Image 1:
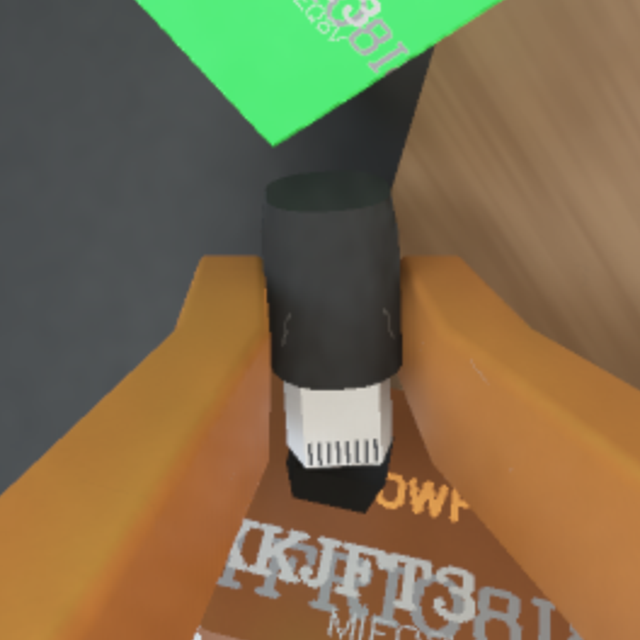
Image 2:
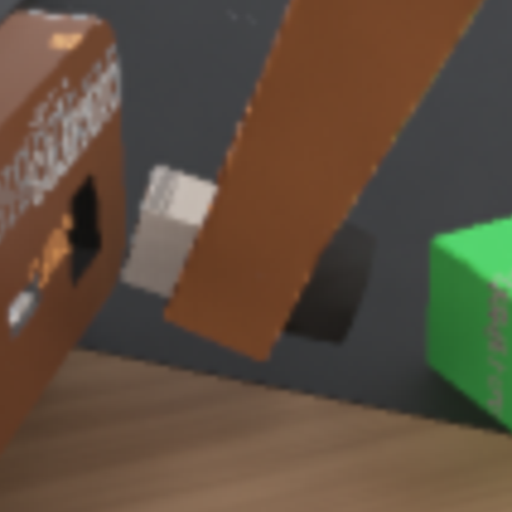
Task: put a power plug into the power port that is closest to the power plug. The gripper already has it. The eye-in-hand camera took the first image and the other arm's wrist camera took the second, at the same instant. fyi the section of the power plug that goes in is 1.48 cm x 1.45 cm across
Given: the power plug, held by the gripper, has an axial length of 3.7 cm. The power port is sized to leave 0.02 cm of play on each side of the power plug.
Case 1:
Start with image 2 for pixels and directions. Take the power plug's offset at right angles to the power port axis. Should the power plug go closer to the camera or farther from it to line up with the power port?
Farther
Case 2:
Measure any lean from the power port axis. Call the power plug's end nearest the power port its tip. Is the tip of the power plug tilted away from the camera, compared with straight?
No
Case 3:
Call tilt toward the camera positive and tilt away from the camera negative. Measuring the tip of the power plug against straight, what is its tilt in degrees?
+16°
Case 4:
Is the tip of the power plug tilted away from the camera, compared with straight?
No
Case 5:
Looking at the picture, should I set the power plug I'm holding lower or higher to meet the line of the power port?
lower
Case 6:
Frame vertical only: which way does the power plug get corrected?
Toward the bottom
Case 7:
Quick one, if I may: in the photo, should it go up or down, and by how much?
Down, 2.4 mm
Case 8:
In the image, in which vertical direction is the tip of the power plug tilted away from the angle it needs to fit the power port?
Up
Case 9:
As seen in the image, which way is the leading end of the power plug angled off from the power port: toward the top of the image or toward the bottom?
top
